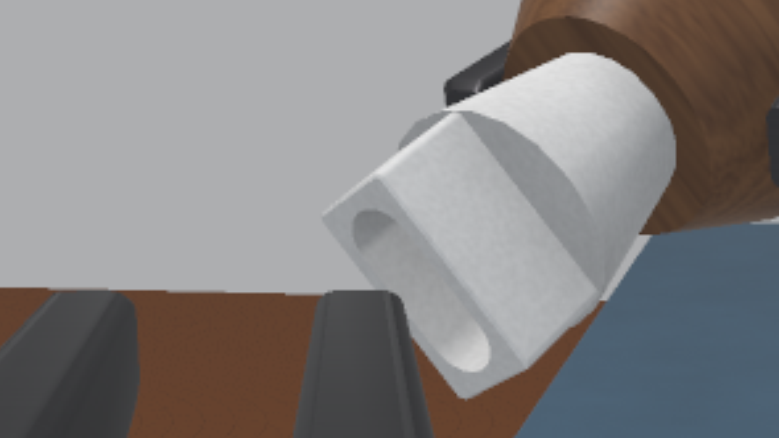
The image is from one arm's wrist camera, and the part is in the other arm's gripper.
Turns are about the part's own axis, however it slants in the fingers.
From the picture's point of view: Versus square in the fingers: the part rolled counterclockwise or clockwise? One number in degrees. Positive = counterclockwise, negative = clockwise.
30
